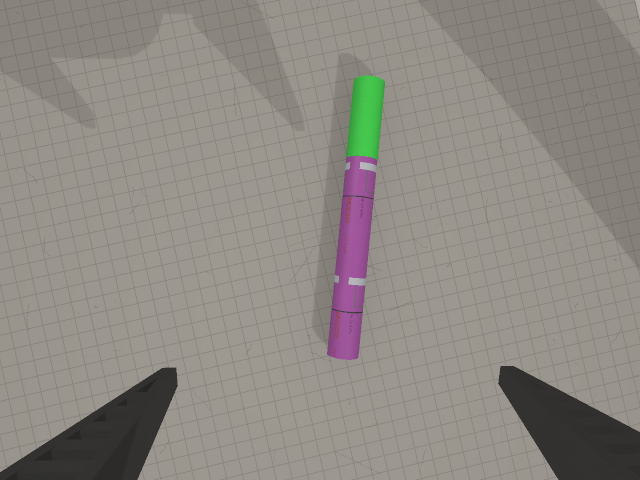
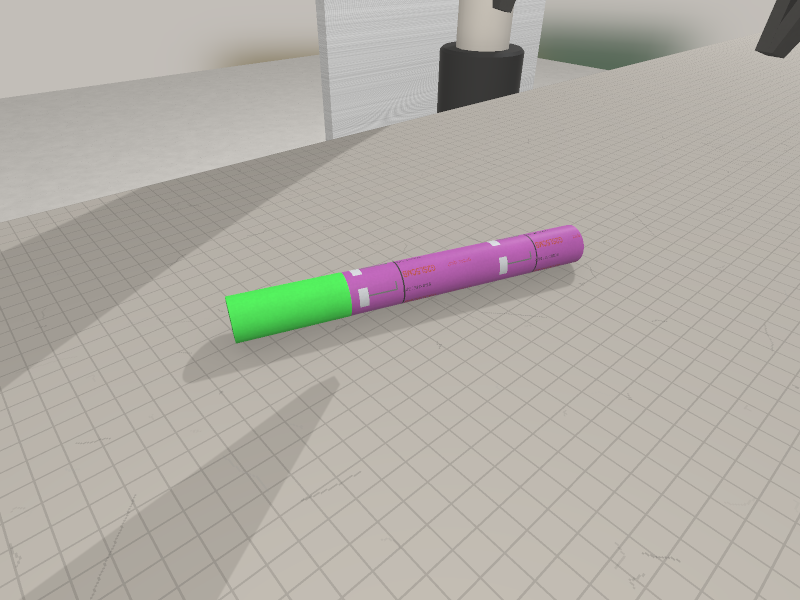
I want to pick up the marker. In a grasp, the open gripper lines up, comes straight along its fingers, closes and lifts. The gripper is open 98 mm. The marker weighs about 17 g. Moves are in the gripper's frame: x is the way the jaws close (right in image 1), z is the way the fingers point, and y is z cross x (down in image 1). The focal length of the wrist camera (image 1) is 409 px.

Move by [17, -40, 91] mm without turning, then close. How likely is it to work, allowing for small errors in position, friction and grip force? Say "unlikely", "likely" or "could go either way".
could go either way
